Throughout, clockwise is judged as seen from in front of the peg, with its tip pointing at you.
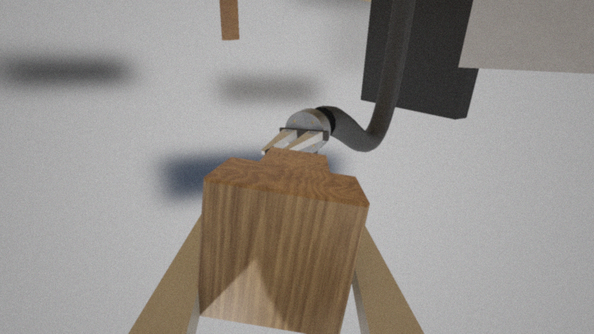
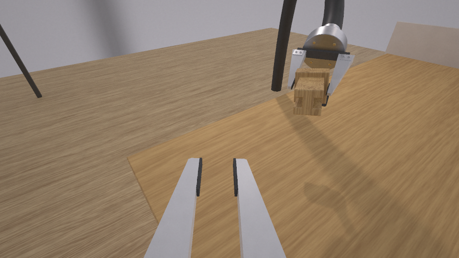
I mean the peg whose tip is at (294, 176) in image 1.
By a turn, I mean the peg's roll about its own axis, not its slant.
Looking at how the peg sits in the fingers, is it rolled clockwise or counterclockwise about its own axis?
Counterclockwise
